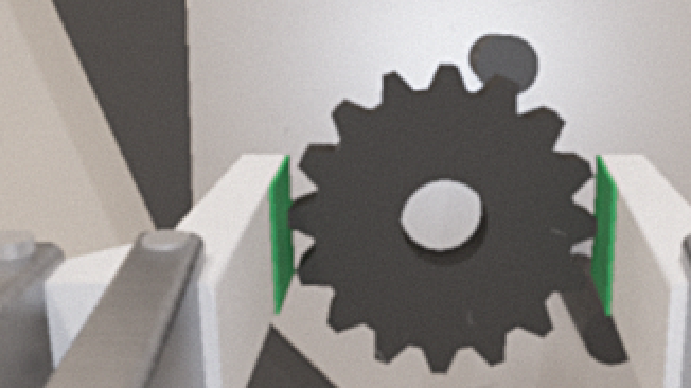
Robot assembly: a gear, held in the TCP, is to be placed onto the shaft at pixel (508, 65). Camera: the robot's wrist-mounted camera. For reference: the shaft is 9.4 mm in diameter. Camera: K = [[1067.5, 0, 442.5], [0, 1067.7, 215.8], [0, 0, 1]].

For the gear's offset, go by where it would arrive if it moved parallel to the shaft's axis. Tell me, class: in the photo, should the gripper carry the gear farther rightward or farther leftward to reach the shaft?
It should carry it farther rightward.
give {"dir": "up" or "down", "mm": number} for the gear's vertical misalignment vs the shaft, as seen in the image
{"dir": "down", "mm": 20}
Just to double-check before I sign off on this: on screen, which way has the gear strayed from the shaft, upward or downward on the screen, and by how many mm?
Downward, 20 mm
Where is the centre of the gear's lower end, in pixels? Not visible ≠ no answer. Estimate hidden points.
(440, 209)
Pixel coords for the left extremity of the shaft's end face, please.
(477, 65)
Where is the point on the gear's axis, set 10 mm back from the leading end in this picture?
(444, 222)
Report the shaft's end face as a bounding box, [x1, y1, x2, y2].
[477, 34, 539, 97]
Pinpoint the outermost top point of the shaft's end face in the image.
(508, 34)
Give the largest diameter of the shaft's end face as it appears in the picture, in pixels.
63 px
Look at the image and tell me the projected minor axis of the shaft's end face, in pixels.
62 px
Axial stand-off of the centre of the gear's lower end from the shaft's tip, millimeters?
Unclear from nearly end-on: roughly 1 to 18 mm. A look from the side would help.
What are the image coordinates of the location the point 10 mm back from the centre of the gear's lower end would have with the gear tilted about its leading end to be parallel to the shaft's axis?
(441, 222)
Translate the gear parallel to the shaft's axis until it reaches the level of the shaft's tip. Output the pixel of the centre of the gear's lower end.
(439, 200)
